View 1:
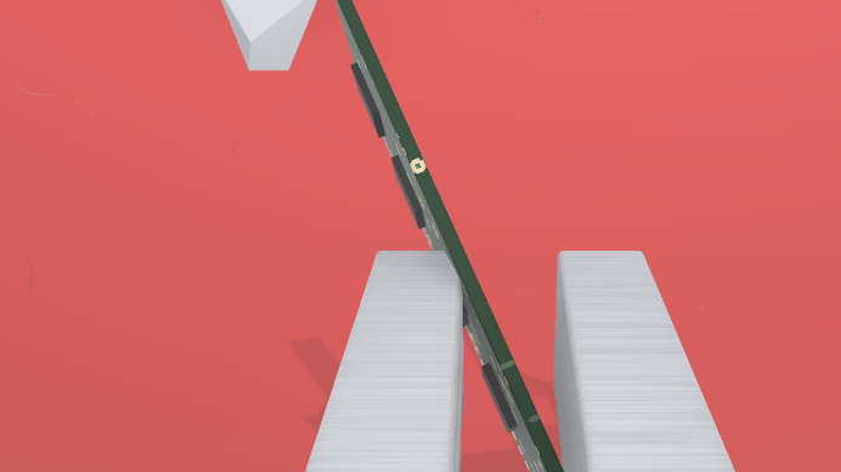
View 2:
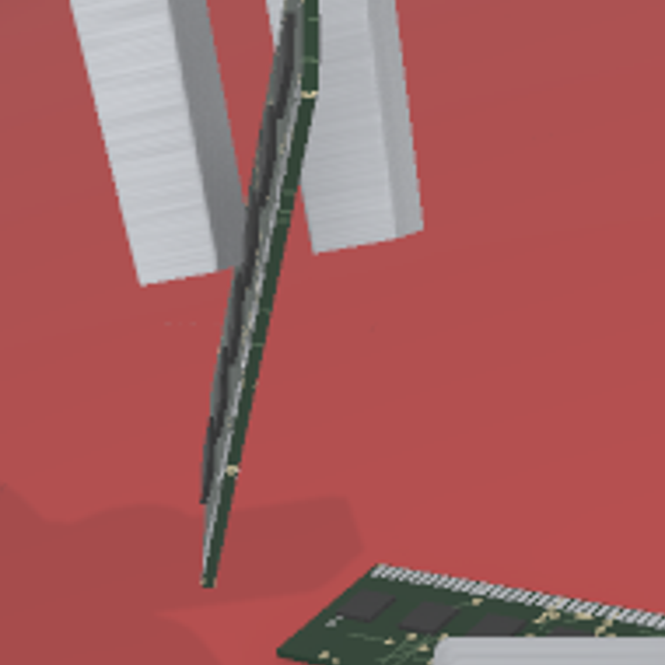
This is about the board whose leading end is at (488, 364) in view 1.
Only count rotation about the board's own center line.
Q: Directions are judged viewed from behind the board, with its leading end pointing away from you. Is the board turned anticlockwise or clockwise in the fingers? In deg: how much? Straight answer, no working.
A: 24 deg anticlockwise

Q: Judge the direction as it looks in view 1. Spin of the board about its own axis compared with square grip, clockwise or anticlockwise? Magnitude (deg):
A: 24 deg anticlockwise

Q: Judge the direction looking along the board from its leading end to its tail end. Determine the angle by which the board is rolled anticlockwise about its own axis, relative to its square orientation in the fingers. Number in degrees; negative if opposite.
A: -24
